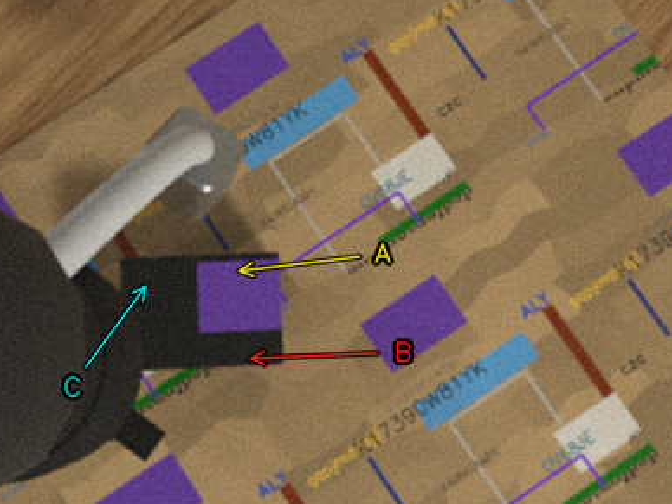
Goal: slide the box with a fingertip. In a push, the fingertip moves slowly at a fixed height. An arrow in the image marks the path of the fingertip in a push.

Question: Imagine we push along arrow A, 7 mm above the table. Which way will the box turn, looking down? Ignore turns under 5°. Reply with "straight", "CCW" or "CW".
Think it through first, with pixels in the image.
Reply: The push goes from [359, 256] to [239, 271].
In the image, it goes mostly left.
The center of mass is at [203, 314].
The push's line passes above the center of mass.
Pushing left, above the center of mass, turns it counterclockwise.
Answer: CCW
